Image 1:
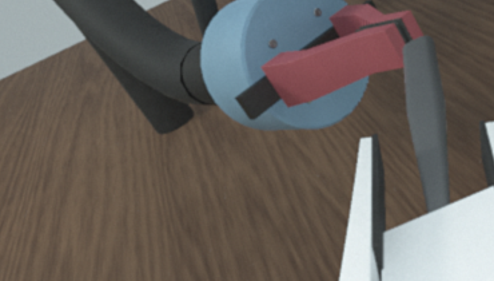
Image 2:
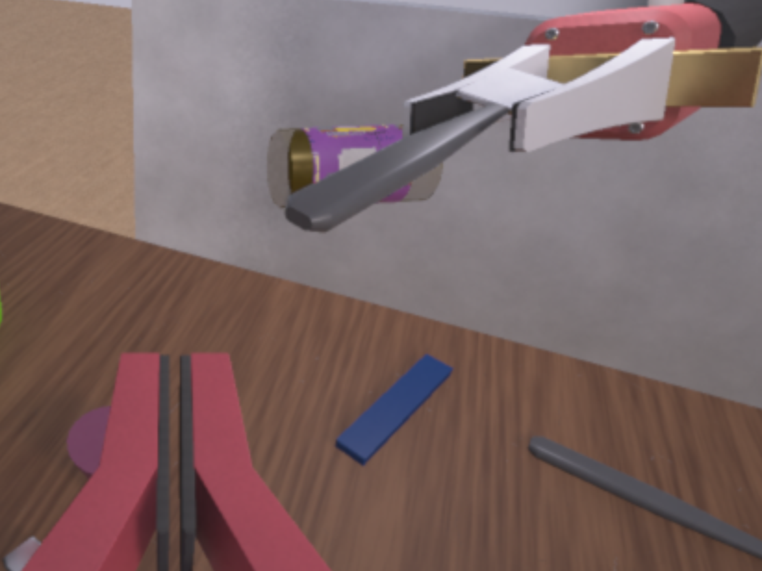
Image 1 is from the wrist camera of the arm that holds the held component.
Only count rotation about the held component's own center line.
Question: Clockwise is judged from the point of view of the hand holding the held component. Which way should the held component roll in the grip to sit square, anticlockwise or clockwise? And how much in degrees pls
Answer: 19.0 degrees clockwise
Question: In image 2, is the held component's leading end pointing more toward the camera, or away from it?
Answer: toward
